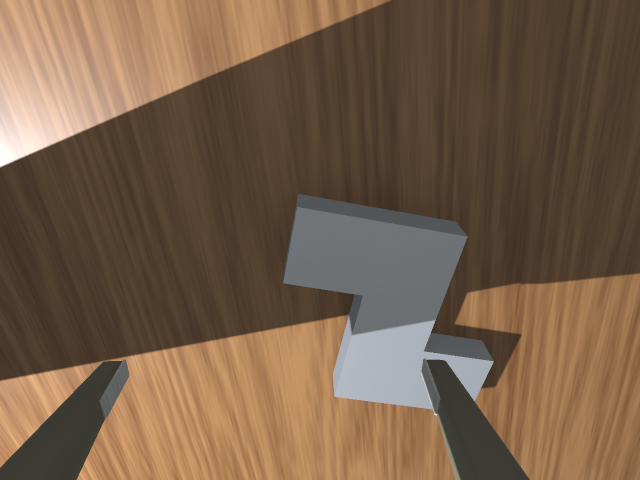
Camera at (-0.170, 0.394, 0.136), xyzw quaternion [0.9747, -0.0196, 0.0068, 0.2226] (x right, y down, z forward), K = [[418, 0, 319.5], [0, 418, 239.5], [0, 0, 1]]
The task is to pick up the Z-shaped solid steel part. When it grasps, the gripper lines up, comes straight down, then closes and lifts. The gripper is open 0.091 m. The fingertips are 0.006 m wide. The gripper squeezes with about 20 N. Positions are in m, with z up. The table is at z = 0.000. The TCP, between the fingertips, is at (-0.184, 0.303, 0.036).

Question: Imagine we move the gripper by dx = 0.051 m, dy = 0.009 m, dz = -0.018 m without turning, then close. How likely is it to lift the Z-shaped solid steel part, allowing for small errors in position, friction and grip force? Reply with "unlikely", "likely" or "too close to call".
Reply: unlikely

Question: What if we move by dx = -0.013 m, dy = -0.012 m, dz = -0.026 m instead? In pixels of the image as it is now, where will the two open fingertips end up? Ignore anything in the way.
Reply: (128, 344) and (370, 343)

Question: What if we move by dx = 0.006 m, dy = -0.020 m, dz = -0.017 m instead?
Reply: (176, 375) and (424, 374)

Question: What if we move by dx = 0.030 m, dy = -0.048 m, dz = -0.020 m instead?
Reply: (250, 420) and (475, 418)
